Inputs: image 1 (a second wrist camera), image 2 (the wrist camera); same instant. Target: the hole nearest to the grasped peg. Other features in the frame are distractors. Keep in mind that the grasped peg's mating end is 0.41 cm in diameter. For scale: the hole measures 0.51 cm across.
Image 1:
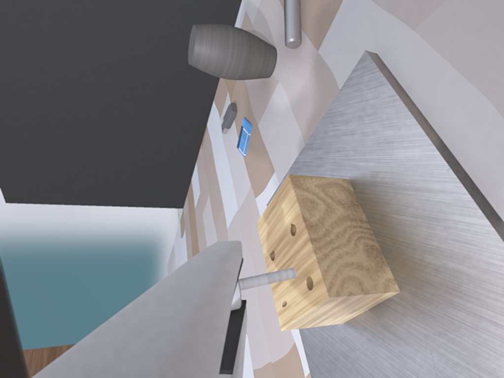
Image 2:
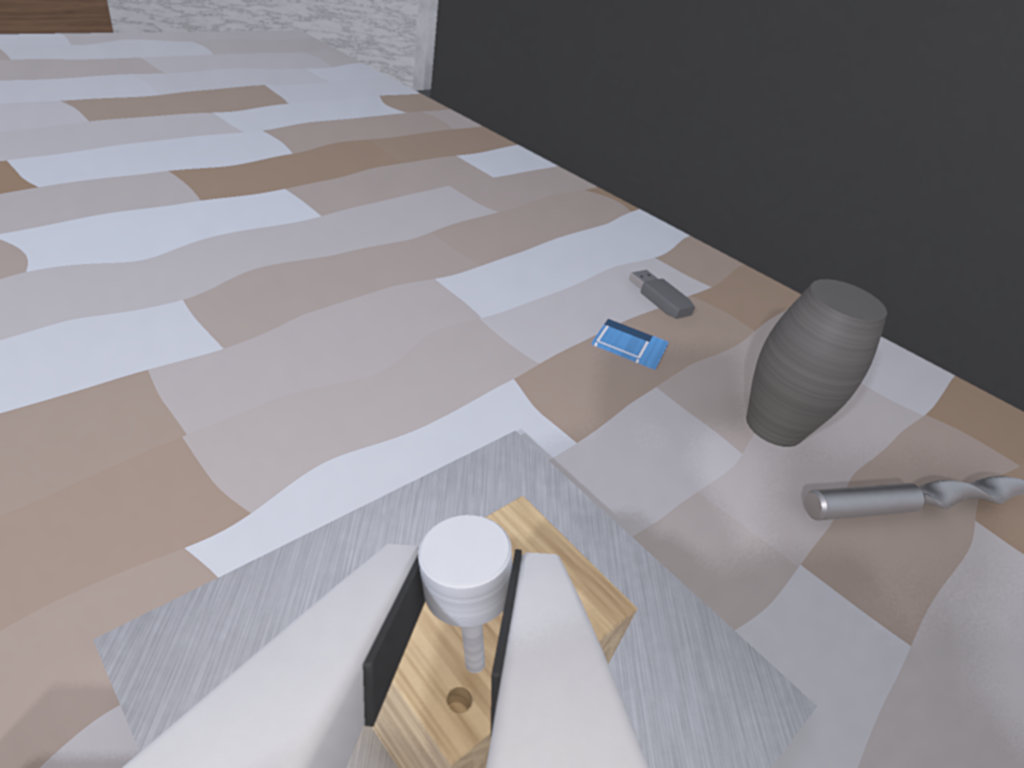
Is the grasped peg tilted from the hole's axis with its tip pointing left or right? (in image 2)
right
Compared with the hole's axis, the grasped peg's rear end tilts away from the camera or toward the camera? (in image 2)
away
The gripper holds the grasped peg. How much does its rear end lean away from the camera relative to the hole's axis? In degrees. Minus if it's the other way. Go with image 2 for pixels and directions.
2
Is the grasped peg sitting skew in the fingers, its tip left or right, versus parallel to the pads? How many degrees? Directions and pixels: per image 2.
0°
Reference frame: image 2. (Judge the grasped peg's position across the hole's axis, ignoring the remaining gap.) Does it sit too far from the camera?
Yes.
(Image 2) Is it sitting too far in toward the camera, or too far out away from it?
Too far out away from it
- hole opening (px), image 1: [309, 283]
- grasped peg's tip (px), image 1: [294, 272]
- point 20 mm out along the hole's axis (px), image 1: [260, 286]
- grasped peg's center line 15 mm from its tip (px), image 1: [258, 280]
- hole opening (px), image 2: [459, 698]
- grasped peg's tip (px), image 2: [475, 663]
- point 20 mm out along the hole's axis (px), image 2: [472, 648]
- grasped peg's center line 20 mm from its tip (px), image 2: [469, 602]
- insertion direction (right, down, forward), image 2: [-0.17, 0.76, 0.63]
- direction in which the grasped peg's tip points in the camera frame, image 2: [0.02, 0.82, 0.58]
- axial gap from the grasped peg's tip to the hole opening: 3.4 mm
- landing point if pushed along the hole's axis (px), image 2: [473, 671]
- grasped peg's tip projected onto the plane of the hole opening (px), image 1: [301, 272]
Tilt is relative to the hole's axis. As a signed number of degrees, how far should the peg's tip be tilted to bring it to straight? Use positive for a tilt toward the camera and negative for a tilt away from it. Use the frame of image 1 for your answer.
-7°
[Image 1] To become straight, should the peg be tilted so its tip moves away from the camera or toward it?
It should be tilted so its tip moves away from the camera.
